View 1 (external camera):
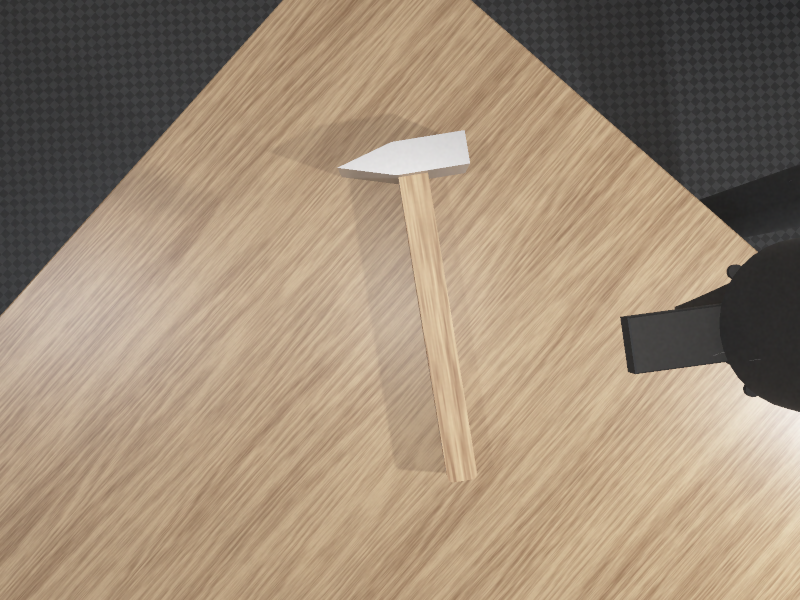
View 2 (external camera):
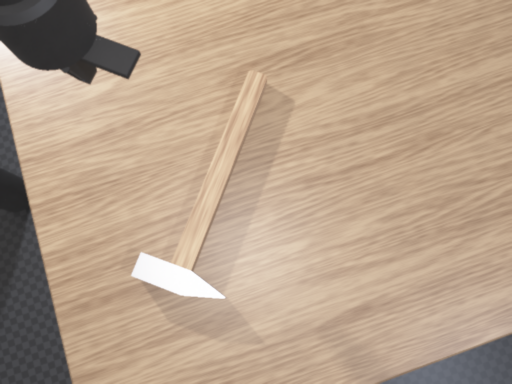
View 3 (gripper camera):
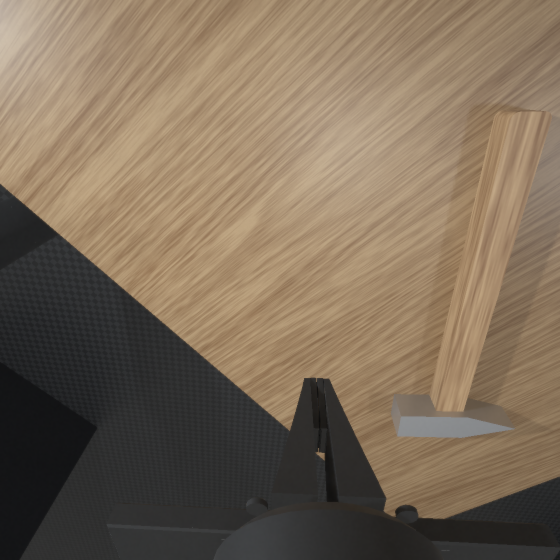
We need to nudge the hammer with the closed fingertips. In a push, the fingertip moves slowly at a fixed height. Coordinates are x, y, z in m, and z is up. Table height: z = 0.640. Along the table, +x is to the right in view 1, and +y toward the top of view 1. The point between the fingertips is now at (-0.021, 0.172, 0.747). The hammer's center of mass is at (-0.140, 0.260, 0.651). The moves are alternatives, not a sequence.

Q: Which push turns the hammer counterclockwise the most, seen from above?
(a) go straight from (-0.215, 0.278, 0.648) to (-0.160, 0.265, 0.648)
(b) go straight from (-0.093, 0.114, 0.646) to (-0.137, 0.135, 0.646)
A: (a)

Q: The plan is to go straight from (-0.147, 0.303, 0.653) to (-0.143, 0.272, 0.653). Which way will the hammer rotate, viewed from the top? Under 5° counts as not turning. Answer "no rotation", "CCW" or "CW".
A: no rotation

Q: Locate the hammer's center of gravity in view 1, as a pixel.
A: (417, 183)

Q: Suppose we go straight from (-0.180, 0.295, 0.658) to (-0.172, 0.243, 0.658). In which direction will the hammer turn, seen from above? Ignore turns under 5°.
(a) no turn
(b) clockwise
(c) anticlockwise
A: c

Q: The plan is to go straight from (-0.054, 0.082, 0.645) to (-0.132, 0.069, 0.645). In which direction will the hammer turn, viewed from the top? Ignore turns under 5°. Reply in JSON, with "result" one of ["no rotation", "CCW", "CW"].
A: {"result": "CW"}

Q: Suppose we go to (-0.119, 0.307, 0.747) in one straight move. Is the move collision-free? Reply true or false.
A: true

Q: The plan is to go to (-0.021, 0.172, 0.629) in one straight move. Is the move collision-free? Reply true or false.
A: false

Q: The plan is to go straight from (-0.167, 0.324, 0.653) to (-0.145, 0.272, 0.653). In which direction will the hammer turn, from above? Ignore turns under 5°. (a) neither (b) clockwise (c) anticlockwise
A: a

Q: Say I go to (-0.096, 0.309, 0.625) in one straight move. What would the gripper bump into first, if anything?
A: The table

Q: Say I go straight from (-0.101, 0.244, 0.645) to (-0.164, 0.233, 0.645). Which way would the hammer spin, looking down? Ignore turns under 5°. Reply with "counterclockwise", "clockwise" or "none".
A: clockwise
